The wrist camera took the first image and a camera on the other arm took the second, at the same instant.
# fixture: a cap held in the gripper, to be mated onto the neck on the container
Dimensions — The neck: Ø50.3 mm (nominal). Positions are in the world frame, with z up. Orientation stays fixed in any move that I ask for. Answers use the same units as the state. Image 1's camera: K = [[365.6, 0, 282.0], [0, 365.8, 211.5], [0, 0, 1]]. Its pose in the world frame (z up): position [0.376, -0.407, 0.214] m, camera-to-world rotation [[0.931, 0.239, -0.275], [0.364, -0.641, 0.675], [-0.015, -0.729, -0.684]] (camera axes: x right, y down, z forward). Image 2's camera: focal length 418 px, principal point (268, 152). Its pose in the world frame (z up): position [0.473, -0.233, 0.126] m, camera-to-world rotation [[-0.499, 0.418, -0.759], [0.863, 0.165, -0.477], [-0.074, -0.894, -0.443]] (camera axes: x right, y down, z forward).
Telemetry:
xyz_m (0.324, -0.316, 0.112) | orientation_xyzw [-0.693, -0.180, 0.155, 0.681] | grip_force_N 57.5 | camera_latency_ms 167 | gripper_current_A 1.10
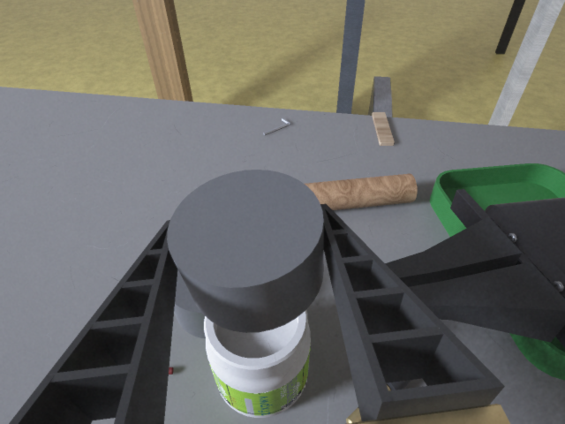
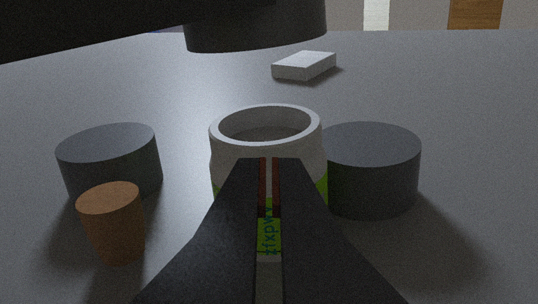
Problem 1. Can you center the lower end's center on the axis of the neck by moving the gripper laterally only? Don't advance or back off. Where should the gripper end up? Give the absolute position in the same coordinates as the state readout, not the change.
(0.322, -0.317, 0.112)
